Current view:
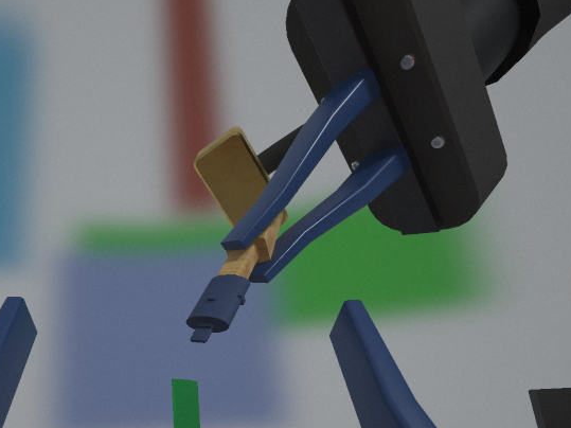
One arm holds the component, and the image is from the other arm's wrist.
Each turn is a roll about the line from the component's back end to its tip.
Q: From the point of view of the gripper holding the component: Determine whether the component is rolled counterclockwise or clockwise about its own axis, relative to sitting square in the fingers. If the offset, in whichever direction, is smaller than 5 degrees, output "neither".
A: counterclockwise
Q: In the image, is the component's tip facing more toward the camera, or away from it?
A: toward
